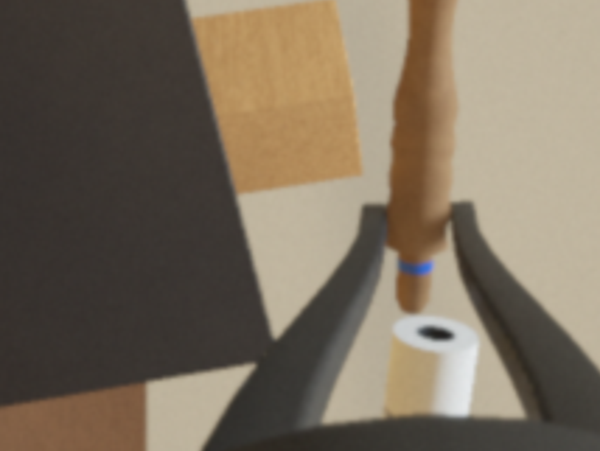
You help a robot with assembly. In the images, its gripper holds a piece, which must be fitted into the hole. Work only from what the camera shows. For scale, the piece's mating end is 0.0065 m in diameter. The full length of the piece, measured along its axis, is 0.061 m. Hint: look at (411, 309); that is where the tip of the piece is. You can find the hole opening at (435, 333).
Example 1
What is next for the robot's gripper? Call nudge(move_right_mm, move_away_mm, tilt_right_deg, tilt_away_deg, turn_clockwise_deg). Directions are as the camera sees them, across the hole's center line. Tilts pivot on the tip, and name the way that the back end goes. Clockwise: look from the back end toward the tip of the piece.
nudge(4.9, -8.7, 4, 2, 0)
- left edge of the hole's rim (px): (416, 330)
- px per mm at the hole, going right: 5.7
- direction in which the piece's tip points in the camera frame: [-0.06, 0.96, 0.27]
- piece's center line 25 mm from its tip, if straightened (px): (429, 179)
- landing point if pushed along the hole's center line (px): (411, 311)
